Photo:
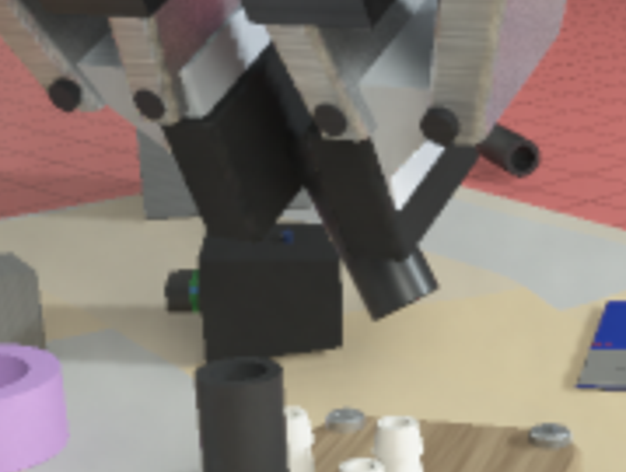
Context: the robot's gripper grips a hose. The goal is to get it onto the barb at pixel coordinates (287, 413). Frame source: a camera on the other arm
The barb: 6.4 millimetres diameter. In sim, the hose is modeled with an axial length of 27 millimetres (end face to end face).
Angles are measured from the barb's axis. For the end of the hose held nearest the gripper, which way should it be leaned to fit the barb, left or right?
right

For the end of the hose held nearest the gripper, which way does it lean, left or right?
left

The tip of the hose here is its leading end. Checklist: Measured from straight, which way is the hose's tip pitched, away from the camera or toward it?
The tip is pitched 18.2° toward the camera.

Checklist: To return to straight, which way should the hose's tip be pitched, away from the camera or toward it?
The tip should be pitched 18.2° away from the camera.

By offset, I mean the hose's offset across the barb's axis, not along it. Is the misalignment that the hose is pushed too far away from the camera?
Yes

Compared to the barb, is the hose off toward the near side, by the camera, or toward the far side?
Toward the far side, 23.5 mm.

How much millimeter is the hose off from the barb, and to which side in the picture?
16.5 mm to the right
